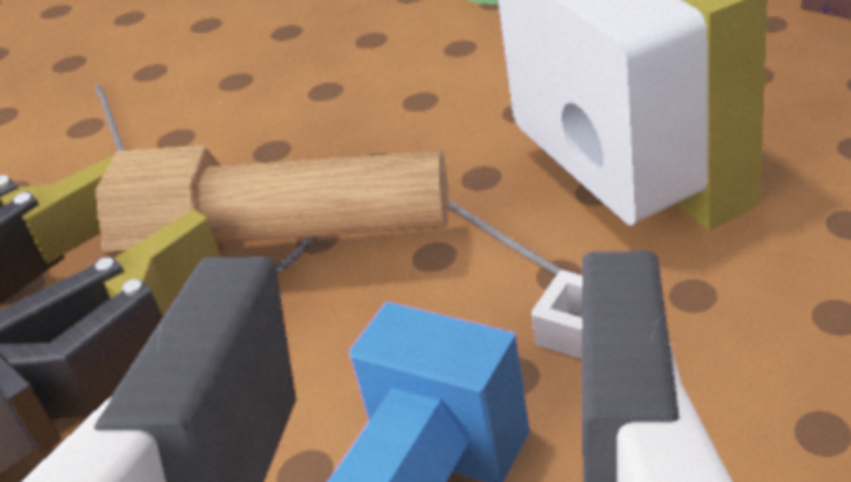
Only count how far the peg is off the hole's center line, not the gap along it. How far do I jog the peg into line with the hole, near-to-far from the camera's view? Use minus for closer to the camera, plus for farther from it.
-18 mm
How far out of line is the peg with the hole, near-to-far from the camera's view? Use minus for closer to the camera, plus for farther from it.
+18 mm
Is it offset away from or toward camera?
Away
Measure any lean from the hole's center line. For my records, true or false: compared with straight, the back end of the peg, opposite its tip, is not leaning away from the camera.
False
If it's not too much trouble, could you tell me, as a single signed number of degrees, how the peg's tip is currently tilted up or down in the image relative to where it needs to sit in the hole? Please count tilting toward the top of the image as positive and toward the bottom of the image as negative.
-19°
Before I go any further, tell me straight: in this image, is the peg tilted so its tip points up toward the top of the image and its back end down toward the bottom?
No
